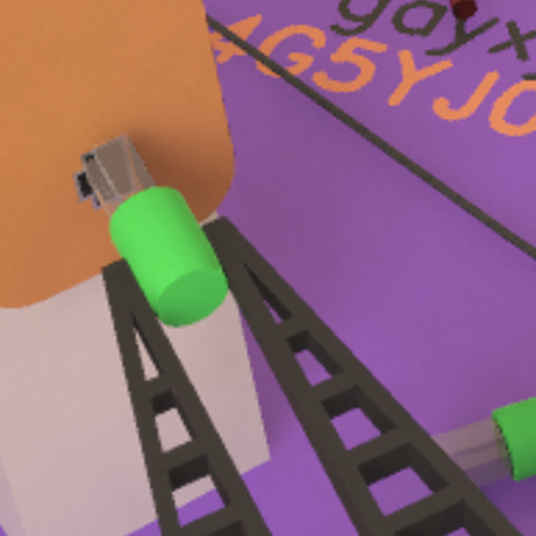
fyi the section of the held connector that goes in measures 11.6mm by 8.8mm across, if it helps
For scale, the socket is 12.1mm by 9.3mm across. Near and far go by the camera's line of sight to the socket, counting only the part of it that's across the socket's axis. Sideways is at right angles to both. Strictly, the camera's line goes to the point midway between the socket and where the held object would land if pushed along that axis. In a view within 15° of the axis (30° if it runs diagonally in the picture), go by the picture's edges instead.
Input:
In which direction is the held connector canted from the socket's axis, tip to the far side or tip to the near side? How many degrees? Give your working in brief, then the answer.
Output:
Tip at x=113, y=158
30 mm back along its center line: x=180, y=277
If it were straight, that would be at x=191, y=249
The difference has a component of 17.0 px to the far side
At about 3.99 px/mm, that's 17.0 / 3.99 = 4.3 mm
Its back end leans asin(4.3 / 30) = 8° that way, so its tip points to the near side
Final answer: 8° to the near side
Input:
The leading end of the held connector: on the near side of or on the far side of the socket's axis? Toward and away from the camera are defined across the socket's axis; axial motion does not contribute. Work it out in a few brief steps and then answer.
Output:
Tip at x=113, y=158, socket at x=108, y=173
Gap along the axis ≈ 1.4 mm
Pushed straight in, it lands at x=109, y=154
Its miss has a component of 13.6 px to the near side
Scale that way ≈ 4.03 px/mm
Offset = 13.6 / 4.03 = 3.4 mm
Final answer: near side
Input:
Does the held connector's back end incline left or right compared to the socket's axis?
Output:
left
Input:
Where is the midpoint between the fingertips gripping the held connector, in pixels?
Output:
x=164, y=248
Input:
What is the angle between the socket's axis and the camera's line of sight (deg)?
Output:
44
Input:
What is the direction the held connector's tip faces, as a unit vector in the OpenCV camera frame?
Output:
[-0.50, -0.68, 0.54]
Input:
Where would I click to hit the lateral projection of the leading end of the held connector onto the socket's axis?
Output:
x=112, y=177
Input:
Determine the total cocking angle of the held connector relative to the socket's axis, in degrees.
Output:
12
